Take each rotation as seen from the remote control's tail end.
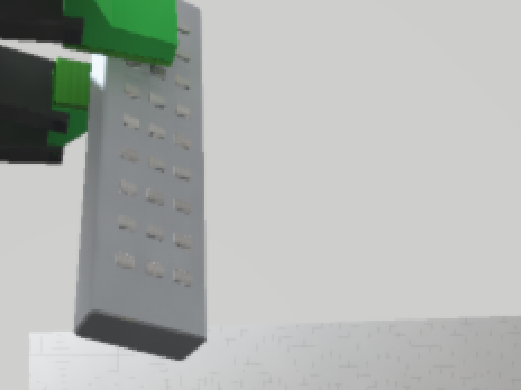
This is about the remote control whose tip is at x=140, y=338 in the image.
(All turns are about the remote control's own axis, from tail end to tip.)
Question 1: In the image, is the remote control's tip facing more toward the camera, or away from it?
toward
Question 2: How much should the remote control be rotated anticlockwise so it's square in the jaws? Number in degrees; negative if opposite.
-12.4
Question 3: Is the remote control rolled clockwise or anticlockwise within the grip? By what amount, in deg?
anticlockwise, 12.4°
